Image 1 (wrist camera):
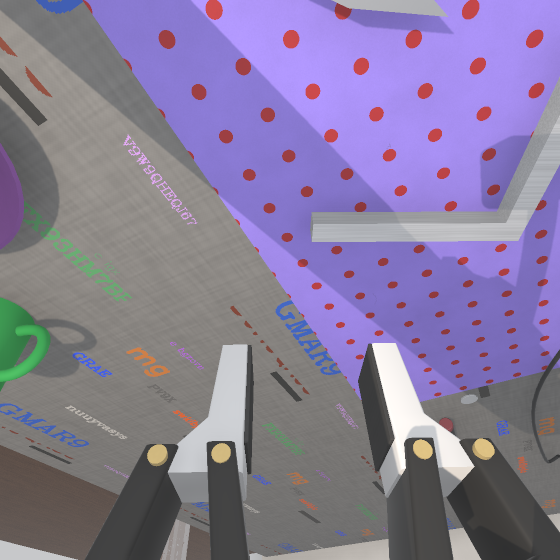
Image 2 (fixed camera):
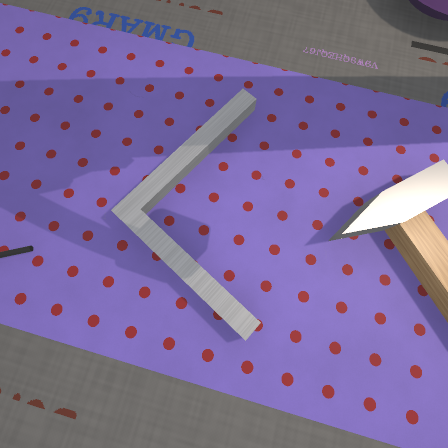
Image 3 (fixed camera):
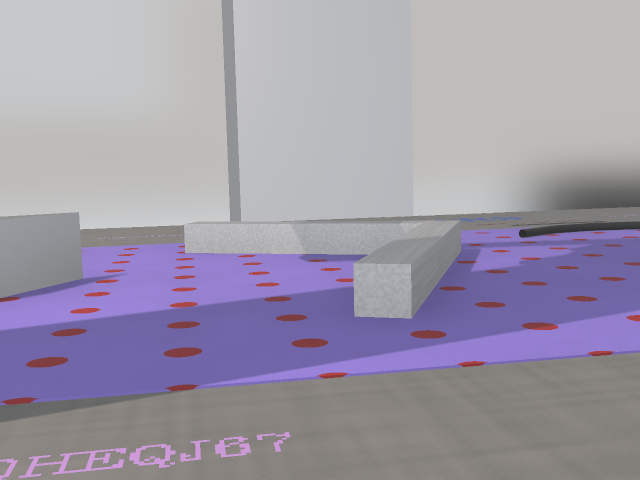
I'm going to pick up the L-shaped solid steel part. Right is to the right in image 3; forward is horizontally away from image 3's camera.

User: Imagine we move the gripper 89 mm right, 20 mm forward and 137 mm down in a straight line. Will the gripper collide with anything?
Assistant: No.
